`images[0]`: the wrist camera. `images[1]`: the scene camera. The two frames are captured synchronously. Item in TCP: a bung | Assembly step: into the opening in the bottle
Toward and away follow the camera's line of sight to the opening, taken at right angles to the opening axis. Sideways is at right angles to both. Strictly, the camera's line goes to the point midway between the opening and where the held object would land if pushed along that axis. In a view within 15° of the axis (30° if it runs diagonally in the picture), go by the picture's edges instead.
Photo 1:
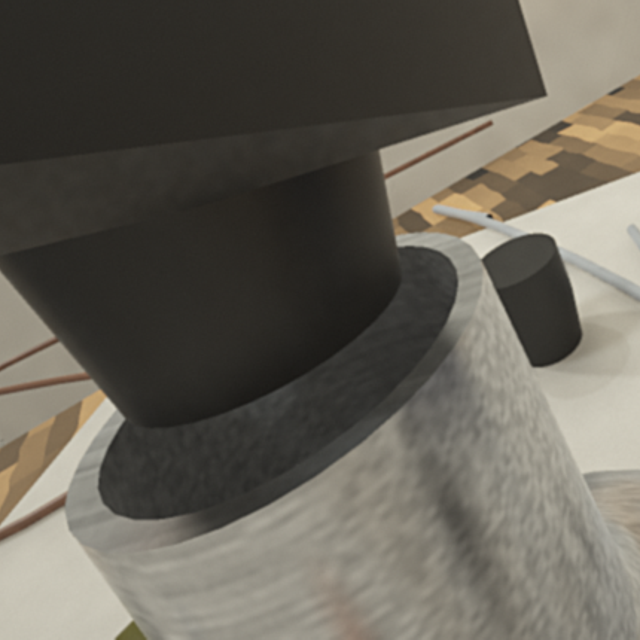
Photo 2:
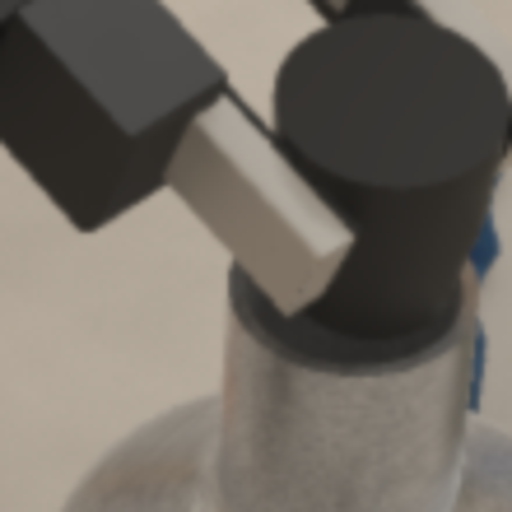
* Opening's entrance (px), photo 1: [290, 354]
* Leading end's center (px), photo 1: [270, 327]
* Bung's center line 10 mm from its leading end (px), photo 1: [218, 211]
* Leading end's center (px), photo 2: [368, 275]
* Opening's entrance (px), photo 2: [353, 288]
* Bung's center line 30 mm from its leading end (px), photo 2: [390, 112]
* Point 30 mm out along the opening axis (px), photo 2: [368, 110]
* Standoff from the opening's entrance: 2 mm
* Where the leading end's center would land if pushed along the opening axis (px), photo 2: [367, 287]
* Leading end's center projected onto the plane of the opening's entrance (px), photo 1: [282, 348]
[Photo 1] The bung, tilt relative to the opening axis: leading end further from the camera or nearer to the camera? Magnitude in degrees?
Nearer, 1°
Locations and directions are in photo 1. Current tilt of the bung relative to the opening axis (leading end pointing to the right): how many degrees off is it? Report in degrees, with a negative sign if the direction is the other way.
-5
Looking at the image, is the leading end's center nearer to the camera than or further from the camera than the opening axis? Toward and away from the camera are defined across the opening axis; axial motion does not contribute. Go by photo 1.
Further
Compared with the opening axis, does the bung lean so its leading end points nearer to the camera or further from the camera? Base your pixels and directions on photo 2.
Further
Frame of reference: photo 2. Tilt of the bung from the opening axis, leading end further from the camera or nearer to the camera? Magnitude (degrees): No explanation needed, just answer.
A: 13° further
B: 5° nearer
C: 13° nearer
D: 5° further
D
